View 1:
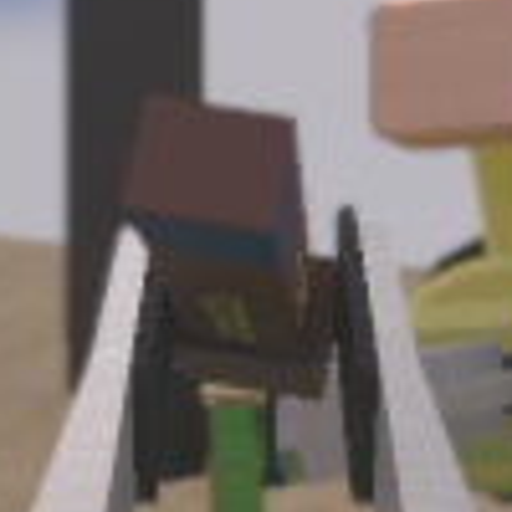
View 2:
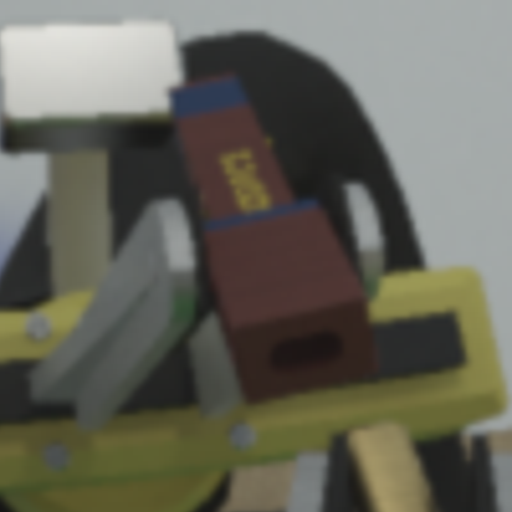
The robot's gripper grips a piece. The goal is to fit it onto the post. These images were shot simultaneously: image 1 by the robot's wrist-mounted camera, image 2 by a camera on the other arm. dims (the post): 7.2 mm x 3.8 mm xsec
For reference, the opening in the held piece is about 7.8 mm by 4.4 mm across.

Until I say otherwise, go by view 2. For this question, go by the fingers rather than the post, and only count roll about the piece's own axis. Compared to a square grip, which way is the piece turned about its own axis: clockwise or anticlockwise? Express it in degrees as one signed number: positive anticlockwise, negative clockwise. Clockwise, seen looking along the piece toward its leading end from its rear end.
-10.5
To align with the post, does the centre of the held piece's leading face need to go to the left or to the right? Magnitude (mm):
Right, 3.2 mm
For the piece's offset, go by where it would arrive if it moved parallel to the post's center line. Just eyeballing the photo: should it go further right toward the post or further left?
It should go further right.
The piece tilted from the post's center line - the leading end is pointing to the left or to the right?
Right
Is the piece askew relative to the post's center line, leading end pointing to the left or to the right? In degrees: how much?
Right, 3.4°
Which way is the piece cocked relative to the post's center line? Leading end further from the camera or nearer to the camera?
Nearer
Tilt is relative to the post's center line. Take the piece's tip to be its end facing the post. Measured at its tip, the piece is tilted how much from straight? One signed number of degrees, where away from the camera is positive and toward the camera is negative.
-21.9°
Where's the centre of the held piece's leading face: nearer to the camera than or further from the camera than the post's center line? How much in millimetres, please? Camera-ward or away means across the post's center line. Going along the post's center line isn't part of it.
Nearer, 0.6 mm
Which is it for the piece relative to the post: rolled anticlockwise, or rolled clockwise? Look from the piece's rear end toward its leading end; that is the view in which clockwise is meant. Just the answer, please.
Clockwise
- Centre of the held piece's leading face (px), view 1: [264, 344]
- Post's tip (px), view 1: [233, 388]
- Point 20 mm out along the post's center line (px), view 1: [232, 286]
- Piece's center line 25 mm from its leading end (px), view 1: [247, 289]
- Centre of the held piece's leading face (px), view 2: [306, 353]
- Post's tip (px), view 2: [367, 429]
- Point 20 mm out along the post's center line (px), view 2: [311, 269]
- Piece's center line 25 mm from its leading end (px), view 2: [255, 231]
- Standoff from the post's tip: 10.0 mm
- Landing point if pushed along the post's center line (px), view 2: [334, 437]
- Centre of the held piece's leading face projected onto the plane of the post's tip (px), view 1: [264, 392]
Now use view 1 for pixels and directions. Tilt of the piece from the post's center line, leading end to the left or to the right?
Right
